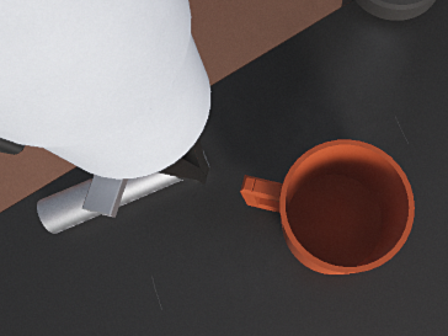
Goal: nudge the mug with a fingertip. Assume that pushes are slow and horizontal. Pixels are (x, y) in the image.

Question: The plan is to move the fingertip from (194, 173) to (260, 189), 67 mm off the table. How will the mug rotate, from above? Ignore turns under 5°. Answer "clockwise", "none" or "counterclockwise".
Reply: none
